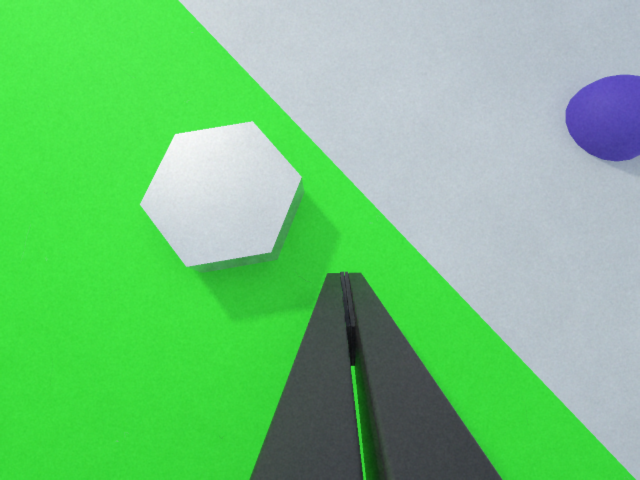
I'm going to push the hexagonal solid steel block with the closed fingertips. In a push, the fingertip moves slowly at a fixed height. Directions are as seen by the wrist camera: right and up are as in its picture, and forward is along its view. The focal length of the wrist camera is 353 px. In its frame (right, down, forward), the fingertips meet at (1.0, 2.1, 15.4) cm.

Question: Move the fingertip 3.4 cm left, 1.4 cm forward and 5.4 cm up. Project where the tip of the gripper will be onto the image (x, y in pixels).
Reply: (269, 169)

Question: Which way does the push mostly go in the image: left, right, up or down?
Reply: up

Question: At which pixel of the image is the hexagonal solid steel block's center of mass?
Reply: (227, 197)

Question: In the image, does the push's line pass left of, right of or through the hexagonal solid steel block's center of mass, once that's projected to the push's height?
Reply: Right of it

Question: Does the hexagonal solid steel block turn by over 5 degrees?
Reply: Yes.
